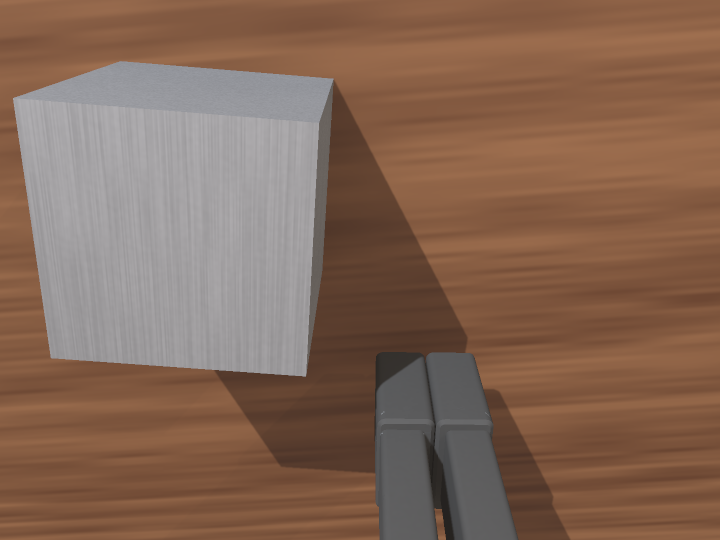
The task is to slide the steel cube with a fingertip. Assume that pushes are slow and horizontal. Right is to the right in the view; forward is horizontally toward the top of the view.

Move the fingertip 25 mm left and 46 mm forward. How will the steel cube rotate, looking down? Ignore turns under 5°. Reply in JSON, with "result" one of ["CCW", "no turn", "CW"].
{"result": "CCW"}
